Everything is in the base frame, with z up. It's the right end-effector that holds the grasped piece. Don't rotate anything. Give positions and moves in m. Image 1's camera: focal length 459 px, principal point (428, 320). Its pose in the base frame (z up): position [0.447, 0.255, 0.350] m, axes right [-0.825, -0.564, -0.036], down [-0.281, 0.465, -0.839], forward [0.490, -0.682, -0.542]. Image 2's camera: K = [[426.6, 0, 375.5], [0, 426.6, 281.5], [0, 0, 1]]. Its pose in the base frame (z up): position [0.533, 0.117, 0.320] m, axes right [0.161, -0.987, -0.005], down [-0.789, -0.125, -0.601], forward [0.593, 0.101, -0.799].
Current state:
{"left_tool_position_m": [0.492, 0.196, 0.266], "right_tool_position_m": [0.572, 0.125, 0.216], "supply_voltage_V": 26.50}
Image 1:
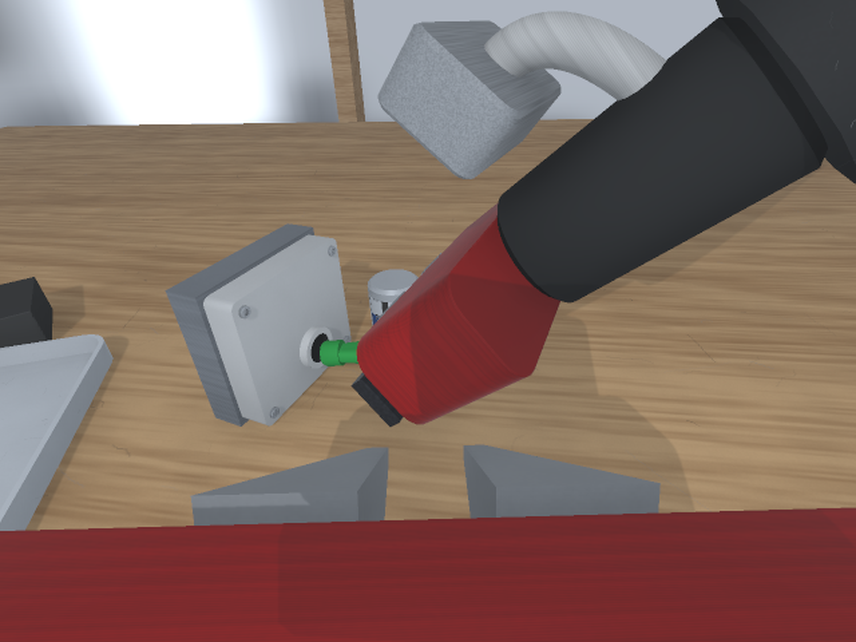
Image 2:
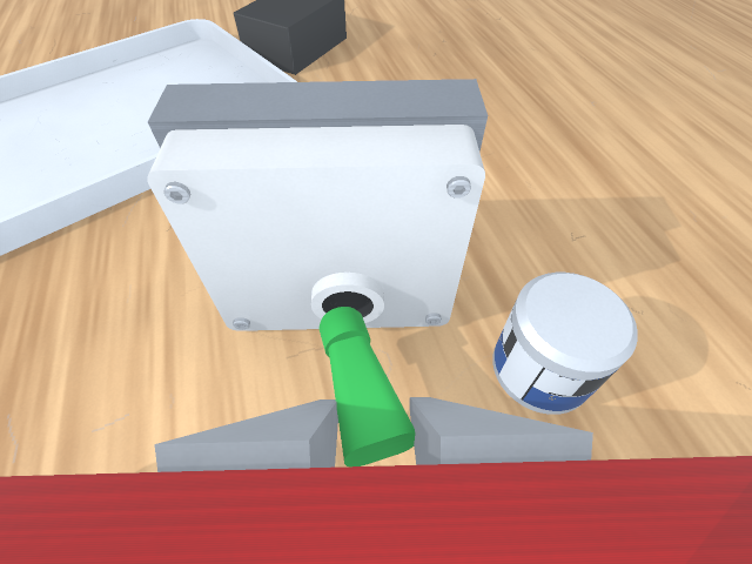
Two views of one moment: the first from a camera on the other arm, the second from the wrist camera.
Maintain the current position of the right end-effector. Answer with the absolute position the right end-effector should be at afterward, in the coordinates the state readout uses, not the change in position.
[0.572, 0.125, 0.216]
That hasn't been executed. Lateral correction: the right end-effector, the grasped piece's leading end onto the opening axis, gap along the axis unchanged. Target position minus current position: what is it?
[0.000, -0.002, 0.001]
